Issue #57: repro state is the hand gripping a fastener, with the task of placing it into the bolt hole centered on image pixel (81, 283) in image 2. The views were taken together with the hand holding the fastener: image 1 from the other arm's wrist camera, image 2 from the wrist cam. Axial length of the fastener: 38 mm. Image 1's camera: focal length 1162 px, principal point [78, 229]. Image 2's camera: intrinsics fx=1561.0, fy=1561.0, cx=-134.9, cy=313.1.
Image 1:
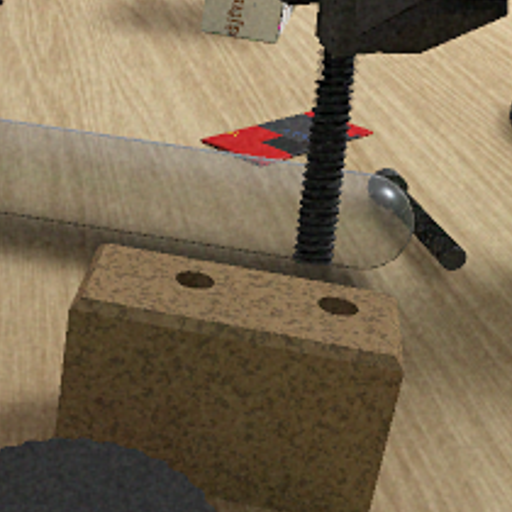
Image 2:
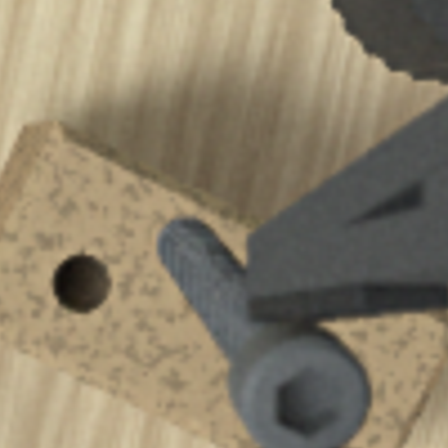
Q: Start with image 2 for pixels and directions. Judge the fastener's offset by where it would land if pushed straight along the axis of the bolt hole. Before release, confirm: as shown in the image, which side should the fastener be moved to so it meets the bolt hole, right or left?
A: Left
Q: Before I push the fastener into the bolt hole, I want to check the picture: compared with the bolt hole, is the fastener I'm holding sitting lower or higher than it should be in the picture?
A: higher
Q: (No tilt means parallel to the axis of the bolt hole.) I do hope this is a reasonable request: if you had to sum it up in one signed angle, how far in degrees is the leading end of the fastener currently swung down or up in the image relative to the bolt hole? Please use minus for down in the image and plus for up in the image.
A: +10.9°
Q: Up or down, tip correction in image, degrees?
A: Down 10.9°
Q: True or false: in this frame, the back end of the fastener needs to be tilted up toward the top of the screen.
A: True
